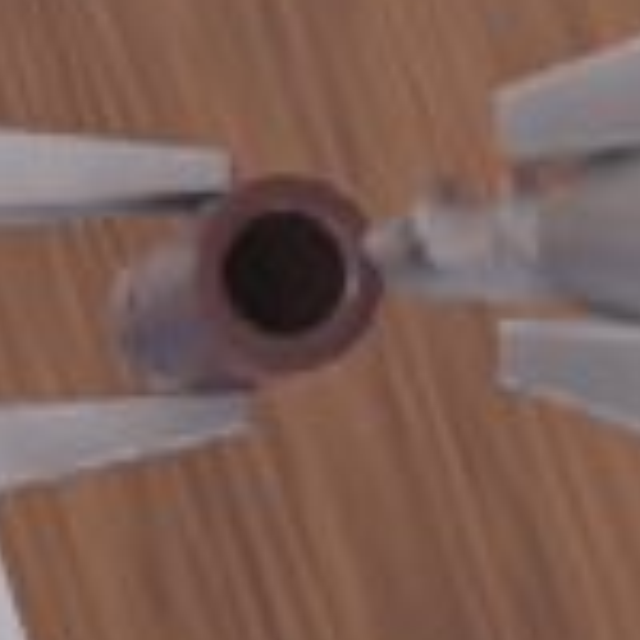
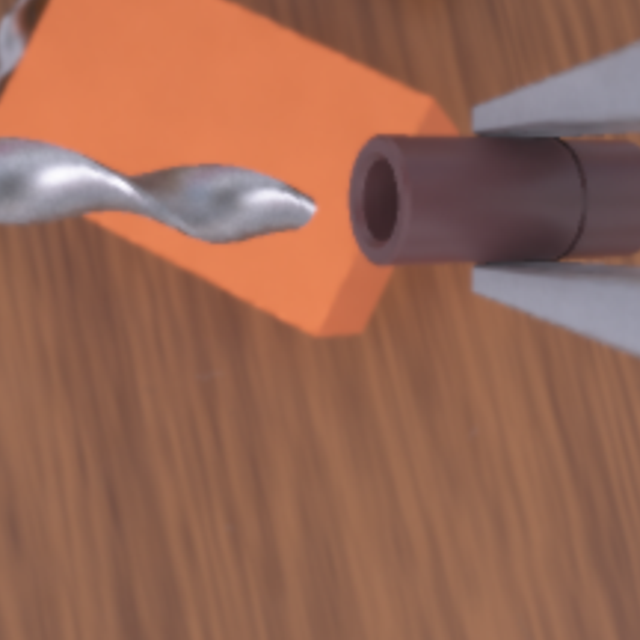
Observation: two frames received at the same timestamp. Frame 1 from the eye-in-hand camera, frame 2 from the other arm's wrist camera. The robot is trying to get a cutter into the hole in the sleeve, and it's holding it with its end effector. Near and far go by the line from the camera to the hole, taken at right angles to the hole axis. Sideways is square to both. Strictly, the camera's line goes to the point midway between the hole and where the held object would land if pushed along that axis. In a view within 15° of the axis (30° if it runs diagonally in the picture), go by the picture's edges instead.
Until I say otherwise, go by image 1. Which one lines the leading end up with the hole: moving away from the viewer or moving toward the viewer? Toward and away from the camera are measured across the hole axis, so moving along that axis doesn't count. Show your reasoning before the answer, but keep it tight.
Image 1: leading end at (416, 238), hole at (288, 272)
Image 2: leading end at (297, 212), hole at (375, 200)
Let g be the gap along the axis, d the offset away from image 1's camera, and s the offset downward in image 1
s ≈ 1.1 mm
In image 1 it looks 7.5 mm out along the axis: 0.25 g + 0.97 d - 0.01 s = 7.5
In image 2 it looks 7.1 mm out along the axis: 0.89 g + 0.43 d + 0.15 s = 7.1
Solving: g = 4.6 mm, d = 6.6 mm
Answer: Toward
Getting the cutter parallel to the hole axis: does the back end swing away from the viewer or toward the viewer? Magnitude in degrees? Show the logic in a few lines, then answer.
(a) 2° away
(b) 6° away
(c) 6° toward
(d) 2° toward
Leading end at (416, 238)
30 mm back along its center line: (558, 236)
If it were straight, that would be at (595, 162)
The difference has a component of 61.3 px toward the viewer
At about 20.17 px/mm, that's 61.3 / 20.17 = 3.0 mm
Its back end leans asin(3.0 / 30) = 6° that way, so its leading end points away from the viewer
Answer: b
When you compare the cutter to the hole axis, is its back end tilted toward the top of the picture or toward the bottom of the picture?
Down
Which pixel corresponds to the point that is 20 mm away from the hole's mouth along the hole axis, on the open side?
(379, 231)
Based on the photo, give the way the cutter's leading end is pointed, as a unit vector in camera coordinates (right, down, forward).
[-0.21, -0.03, 0.98]
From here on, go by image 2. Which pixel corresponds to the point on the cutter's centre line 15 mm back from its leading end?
(140, 195)
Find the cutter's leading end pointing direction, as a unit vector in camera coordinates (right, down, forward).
[0.82, 0.10, 0.56]
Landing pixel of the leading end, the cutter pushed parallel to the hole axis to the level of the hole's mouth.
(343, 212)
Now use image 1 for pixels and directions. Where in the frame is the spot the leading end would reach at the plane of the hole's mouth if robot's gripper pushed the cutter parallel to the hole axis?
(394, 247)
